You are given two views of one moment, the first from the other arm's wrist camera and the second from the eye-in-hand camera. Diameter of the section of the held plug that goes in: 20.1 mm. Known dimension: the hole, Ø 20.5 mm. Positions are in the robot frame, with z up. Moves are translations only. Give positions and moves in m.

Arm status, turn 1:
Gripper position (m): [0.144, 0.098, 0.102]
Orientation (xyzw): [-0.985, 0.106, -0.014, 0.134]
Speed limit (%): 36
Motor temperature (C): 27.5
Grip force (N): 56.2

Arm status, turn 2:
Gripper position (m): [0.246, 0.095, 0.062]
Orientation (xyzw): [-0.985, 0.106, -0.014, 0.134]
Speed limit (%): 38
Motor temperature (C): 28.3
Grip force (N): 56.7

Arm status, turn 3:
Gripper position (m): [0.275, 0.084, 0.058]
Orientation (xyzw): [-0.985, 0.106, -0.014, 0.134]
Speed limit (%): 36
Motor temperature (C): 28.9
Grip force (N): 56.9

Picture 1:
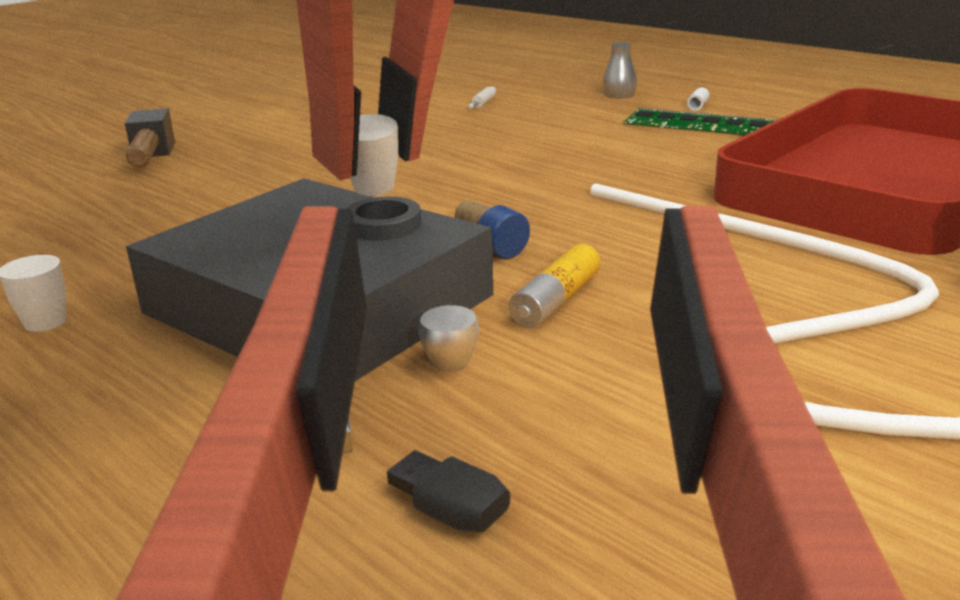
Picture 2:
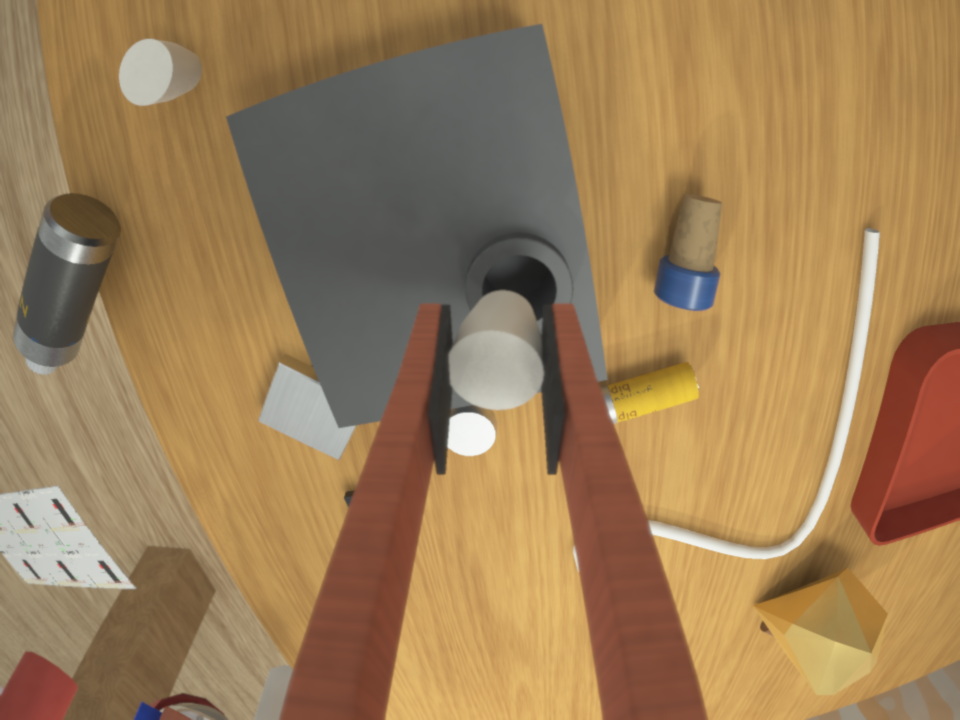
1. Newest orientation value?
[-0.985, 0.106, -0.014, 0.134]

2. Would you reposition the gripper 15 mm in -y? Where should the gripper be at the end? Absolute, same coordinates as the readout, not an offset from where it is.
[0.275, 0.069, 0.058]

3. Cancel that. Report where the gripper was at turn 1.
[0.144, 0.098, 0.102]
